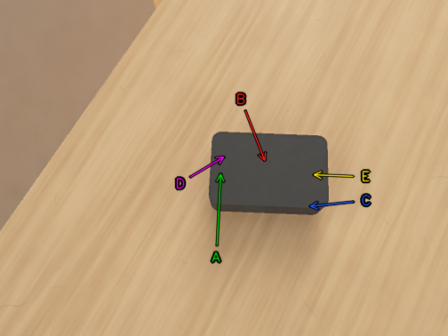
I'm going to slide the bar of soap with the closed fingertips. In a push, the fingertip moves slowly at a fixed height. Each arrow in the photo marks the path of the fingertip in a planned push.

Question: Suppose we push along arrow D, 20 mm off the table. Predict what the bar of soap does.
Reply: It slides, and turns clockwise by about 10° (seen from above).
